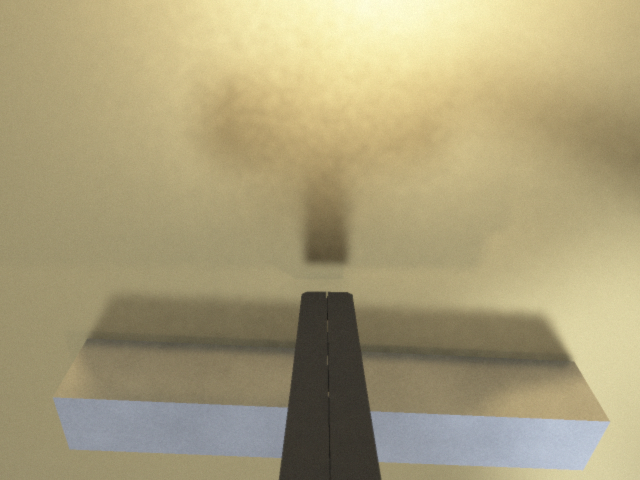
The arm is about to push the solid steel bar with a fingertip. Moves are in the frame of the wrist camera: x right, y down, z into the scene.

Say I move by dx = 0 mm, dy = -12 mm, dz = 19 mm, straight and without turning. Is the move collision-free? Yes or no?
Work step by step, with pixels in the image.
Path of the gripper's tip: (326, 298) to (326, 252)
Height above the table: 10 mm to -13 mm
After 10 mm, a finger hits the table at (326, 283).
Answer: No

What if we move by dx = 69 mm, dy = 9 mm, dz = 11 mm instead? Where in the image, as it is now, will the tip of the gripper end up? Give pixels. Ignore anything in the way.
(560, 323)

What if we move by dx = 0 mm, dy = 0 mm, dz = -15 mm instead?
(327, 305)
